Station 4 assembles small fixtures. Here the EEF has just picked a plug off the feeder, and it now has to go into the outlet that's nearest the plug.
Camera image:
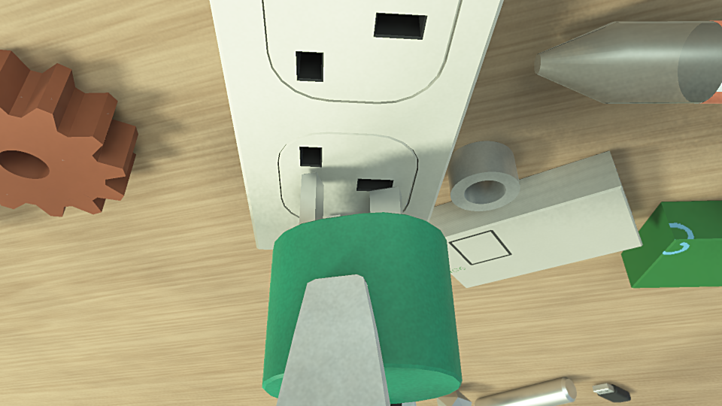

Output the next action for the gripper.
Swing the plug's tail end 2 degrees toward the viewer, pivoting on its leading end. Twist it 18 degrees clockwise, as seen from its tail end. Shift the plug 0.32 cm to the left and 0.41 cm toward the viewer. Then slide it straight in.
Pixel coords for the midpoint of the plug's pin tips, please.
(358, 195)
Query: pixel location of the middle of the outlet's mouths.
(346, 184)
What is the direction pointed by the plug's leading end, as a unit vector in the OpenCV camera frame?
[-0.01, -0.86, 0.52]
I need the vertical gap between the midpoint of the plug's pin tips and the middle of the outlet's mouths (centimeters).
0.07
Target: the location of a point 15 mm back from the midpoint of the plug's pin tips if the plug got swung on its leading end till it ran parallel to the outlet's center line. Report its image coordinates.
(358, 243)
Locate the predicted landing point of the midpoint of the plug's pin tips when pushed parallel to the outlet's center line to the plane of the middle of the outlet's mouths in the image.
(358, 193)
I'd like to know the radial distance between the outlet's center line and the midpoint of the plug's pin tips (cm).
0.52
